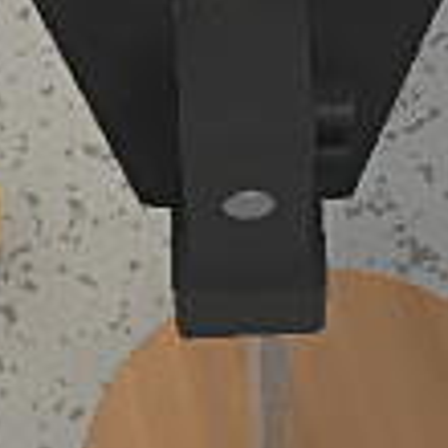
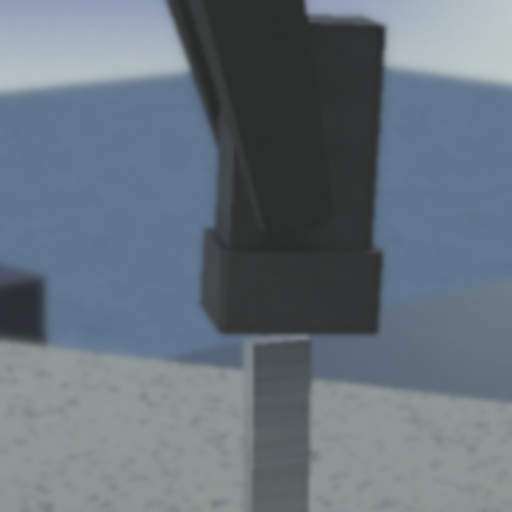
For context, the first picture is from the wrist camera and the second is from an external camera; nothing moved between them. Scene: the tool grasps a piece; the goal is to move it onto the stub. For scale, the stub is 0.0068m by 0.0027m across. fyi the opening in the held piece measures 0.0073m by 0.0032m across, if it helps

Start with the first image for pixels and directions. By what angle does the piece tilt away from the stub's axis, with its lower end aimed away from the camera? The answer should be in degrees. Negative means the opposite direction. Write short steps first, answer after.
If it were straight, the piece would be seen about 30° from end-on
It's seen about 28° from end-on
Its back end leans 30 - 28 = 2° closer to the camera, so its lower end points farther from the camera
Answer: +2
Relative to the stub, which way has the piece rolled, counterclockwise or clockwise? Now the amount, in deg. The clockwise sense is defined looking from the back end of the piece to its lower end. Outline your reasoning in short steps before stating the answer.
Across its lower end, its midline runs from (174, 254) to (319, 247)
Matched to the stub, that would run from (176, 267) to (317, 234)
So it's rolled about 12° clockwise
Answer: 12° clockwise
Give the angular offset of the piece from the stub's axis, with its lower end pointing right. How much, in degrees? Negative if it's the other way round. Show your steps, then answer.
Lower end at (247, 251)
30 mm back along its center line: (243, 69)
If it were straight, that would be at (239, 55)
The difference has a component of 4.1 px right
At about 12.92 px/mm, that's 4.1 / 12.92 = 0.3 mm
Its back end leans asin(0.3 / 30) = 1° that way, so its lower end points left
Answer: -1
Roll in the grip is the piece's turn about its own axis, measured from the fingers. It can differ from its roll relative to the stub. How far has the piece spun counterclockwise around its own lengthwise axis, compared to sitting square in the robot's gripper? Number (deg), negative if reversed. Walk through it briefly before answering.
Across its lower end, its midline runs from (174, 254) to (319, 247)
Square in the fingers, that would run from (174, 254) to (319, 247)
So it's rolled about 0°
Answer: 0
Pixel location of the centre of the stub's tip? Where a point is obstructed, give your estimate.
(262, 255)
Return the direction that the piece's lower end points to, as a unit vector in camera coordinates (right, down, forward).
[-0.03, 0.52, 0.85]
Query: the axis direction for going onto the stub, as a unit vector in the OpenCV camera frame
[-0.02, 0.56, 0.83]
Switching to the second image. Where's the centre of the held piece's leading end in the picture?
(287, 321)
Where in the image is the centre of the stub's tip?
(277, 338)
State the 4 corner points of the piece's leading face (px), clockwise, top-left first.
(197, 306), (352, 307), (381, 336), (217, 335)
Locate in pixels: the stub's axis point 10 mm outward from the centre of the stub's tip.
(278, 248)
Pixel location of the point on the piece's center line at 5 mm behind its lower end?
(290, 275)
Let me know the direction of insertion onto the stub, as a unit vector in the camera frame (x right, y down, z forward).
[-0.02, 0.97, 0.25]
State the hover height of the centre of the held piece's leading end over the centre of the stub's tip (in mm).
2.3
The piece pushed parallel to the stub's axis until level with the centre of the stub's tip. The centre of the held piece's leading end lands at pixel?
(287, 341)
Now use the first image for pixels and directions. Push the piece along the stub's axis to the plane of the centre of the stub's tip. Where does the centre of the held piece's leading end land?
(247, 263)
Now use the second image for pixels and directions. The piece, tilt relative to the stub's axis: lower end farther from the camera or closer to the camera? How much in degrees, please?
1° closer
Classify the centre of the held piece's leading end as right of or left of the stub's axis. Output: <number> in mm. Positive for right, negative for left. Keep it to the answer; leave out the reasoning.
+1.0
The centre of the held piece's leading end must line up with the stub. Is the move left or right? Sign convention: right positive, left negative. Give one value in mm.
-1.0
